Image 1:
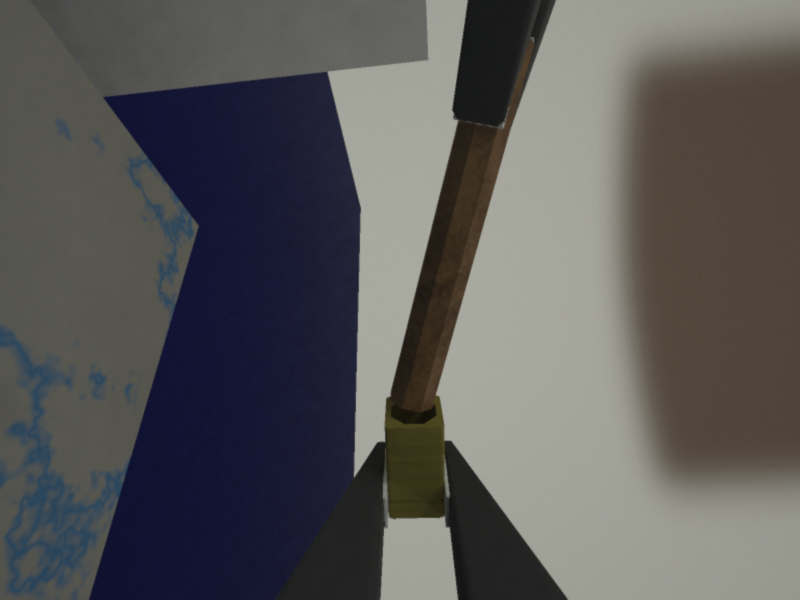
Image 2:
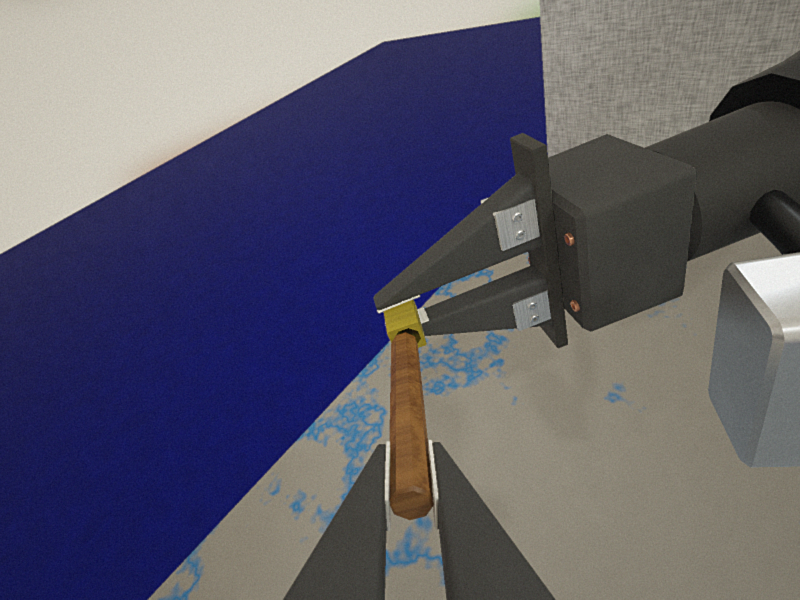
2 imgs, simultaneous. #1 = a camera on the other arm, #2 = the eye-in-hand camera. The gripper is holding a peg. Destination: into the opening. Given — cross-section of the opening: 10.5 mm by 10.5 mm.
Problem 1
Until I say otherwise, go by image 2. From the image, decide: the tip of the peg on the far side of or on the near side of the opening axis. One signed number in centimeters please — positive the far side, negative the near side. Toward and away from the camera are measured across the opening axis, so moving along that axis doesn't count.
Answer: 0.09

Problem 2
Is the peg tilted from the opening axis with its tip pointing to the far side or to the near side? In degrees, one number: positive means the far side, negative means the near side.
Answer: 14.3

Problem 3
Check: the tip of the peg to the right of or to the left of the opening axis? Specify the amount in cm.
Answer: 0.15 cm left

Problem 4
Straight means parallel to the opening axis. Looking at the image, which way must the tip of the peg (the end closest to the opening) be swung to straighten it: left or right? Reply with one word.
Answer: left

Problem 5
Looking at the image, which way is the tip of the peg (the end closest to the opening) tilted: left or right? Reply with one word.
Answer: right
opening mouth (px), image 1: (413, 410)
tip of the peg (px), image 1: (410, 402)
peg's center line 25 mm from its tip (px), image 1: (436, 303)
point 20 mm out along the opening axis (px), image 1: (411, 331)
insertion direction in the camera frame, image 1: [0.03, 0.95, 0.30]
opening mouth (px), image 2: (407, 339)
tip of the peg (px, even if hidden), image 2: (404, 343)
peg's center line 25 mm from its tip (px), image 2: (406, 377)
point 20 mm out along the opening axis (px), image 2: (415, 374)
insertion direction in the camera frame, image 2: [-0.13, -0.57, 0.81]
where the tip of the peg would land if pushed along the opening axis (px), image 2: (404, 341)
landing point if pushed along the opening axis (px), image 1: (410, 407)

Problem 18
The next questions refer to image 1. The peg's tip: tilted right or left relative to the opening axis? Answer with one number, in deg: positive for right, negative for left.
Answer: -14.8

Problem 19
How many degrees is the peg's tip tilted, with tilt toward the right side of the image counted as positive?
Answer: -14.8°
